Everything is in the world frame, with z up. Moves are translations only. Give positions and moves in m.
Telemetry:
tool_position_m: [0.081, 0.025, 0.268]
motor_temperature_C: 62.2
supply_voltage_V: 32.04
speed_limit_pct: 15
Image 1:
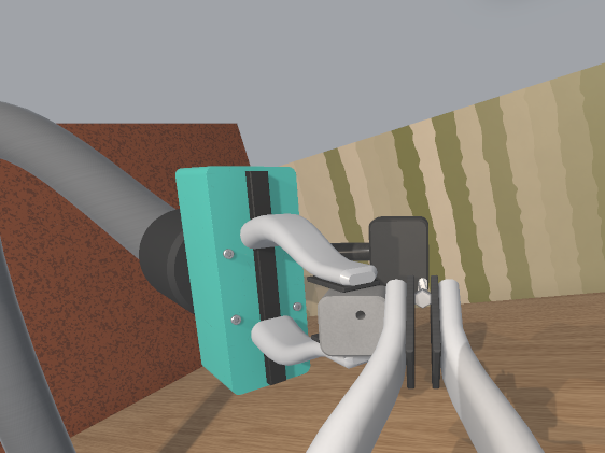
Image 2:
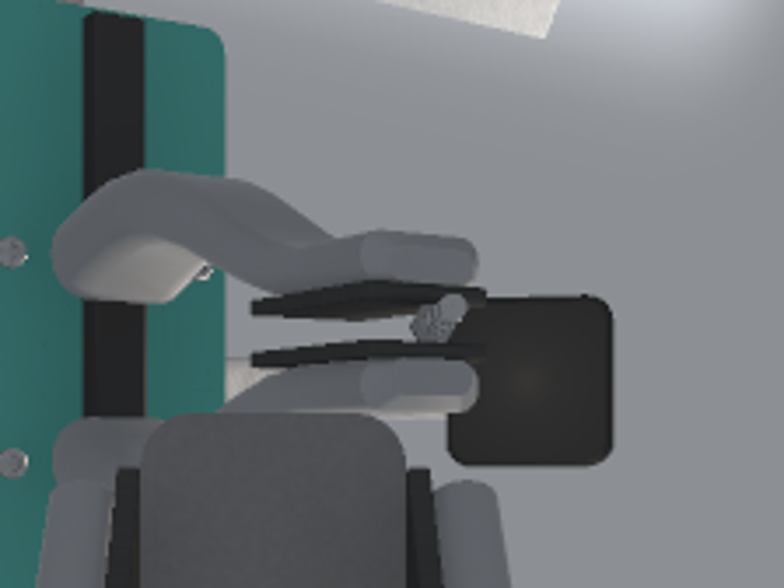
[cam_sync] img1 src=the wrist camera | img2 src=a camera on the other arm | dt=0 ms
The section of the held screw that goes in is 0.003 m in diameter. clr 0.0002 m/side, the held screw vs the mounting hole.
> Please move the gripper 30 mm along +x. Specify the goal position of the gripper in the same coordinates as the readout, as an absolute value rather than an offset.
[0.111, 0.025, 0.268]

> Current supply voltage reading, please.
32.04 V
